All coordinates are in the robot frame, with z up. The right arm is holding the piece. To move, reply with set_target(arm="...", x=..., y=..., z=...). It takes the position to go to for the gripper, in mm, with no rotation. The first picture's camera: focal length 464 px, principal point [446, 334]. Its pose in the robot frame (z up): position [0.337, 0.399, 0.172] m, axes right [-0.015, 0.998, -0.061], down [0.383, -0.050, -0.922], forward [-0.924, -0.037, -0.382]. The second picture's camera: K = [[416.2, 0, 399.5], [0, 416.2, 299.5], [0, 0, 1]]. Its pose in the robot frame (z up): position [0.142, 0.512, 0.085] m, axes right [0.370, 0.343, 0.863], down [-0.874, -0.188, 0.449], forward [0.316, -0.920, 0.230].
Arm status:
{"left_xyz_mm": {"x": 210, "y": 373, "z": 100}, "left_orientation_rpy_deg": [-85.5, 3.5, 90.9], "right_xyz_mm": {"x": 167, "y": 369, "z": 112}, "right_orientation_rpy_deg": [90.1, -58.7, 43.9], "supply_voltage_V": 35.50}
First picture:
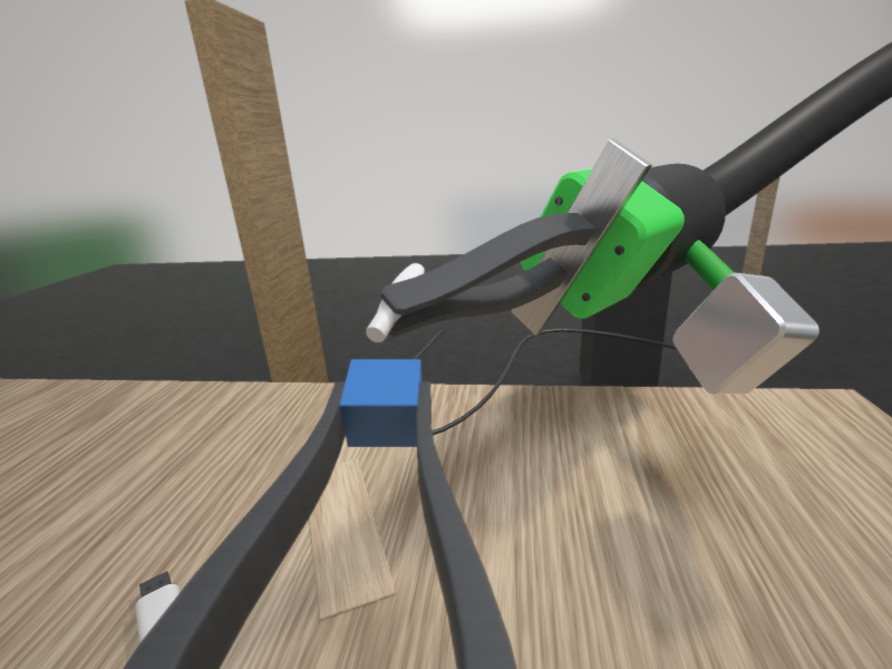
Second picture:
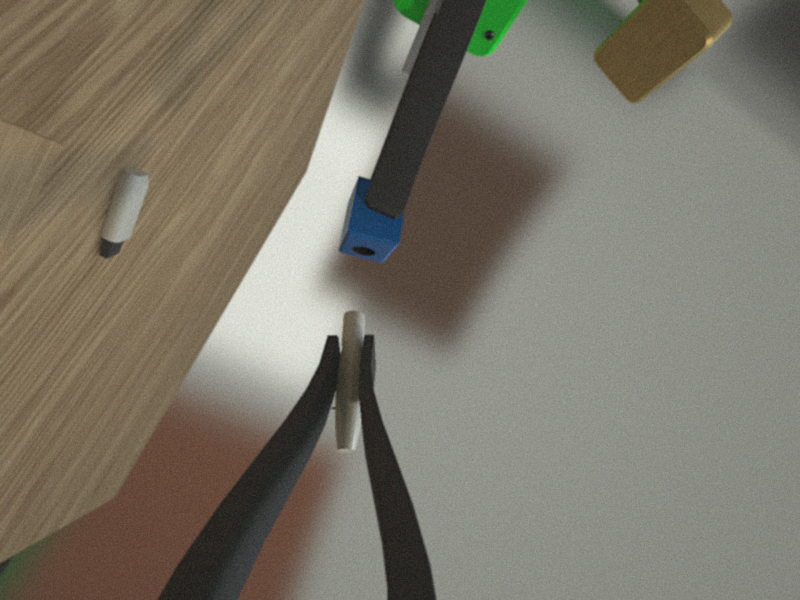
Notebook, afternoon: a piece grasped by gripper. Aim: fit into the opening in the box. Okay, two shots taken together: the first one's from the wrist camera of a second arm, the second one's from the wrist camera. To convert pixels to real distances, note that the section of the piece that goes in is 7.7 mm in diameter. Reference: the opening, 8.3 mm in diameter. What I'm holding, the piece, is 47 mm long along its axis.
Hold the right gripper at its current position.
set_target(arm="right", x=167, y=369, z=112)
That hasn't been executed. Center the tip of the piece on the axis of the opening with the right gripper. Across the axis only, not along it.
set_target(arm="right", x=167, y=374, z=110)
